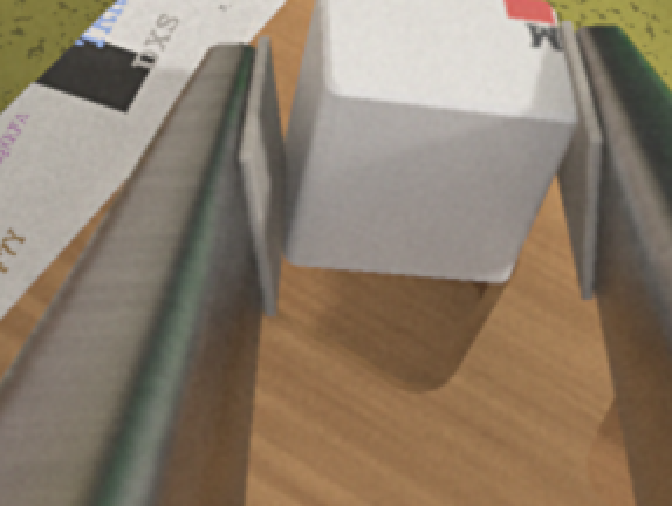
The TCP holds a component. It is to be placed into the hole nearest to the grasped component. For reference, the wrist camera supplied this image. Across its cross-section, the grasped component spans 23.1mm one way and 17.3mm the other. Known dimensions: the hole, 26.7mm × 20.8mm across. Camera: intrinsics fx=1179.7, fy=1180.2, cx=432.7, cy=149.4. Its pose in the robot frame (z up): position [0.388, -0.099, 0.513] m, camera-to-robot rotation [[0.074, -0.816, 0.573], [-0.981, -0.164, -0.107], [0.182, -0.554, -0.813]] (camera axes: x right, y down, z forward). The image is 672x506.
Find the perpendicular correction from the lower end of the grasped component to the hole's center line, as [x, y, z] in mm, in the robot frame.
[1.2, 1.2, 0.0]
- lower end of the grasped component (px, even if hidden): (392, 212)
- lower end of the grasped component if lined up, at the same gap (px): (382, 201)

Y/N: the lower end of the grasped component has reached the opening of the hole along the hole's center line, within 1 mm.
no
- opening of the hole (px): (368, 253)

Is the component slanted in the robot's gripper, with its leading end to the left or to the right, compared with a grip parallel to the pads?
left
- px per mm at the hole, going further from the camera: 7.8

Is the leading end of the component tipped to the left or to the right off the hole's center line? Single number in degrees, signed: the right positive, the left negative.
-1

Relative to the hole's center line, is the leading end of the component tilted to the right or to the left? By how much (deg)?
1° left

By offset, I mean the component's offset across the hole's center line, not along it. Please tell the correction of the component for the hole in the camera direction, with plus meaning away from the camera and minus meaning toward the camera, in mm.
+1.0 mm

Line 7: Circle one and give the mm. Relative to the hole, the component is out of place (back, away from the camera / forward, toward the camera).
Forward, toward the camera, 1.0 mm

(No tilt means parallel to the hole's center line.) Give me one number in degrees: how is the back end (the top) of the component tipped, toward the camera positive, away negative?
-12°

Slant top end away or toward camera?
toward
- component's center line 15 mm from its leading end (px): (427, 108)

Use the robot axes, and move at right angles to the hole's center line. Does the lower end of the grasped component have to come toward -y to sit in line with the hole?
no
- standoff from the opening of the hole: 11.2 mm
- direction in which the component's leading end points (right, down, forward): [-0.24, 0.70, 0.67]

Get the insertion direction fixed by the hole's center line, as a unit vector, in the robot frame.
[0.00, 0.00, -1.00]
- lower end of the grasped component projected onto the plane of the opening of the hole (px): (377, 263)

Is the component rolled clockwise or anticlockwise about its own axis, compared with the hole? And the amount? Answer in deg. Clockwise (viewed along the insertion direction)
32° anticlockwise

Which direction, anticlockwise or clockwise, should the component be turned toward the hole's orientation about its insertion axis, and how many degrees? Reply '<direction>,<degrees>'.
clockwise,32

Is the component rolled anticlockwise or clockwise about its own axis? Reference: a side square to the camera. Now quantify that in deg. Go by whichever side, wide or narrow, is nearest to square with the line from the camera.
18° anticlockwise
